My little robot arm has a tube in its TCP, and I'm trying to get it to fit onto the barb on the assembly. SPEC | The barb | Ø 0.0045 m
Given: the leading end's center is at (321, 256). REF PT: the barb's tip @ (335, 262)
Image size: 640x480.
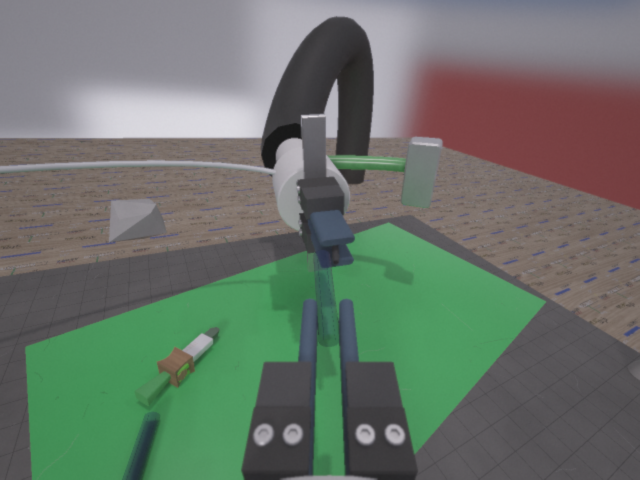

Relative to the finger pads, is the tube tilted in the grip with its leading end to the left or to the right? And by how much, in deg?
Left, 4°
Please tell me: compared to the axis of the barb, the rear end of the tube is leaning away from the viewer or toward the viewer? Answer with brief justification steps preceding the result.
Leading end at (321, 256)
50 mm back along its center line: (329, 334)
If it were straight, that would be at (320, 325)
The difference has a component of 9.6 px away from the viewer
At about 1.63 px/mm, that's 9.6 / 1.63 = 5.9 mm
Its rear end leans asin(5.9 / 50) = 7° that way, so its leading end points toward the viewer
Answer: Away
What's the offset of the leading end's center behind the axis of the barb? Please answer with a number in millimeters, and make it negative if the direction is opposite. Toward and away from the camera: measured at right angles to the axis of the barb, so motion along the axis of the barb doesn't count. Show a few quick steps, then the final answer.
Leading end at (321, 256), barb at (335, 262)
Gap along the axis ≈ 2.8 mm
Pushed straight on, it lands at (321, 253)
Its miss has a component of 9.4 px toward the viewer
Scale that way ≈ 1.43 px/mm
Offset = 9.4 / 1.43 = 6.6 mm
Answer: -6.6
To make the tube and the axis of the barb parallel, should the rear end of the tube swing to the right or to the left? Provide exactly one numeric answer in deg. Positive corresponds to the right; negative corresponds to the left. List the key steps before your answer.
Leading end at (321, 256)
50 mm back along its center line: (329, 334)
If it were straight, that would be at (320, 325)
The difference has a component of 8.8 px to the right
At about 2.36 px/mm, that's 8.8 / 2.36 = 3.7 mm
Its rear end leans asin(3.7 / 50) = 4° that way, so its leading end points to the left
Answer: -4
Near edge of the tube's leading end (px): (321, 249)
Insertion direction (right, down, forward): [0.01, -0.53, 0.85]
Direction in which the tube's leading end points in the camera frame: [-0.07, -0.62, 0.78]
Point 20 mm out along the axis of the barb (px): (336, 285)
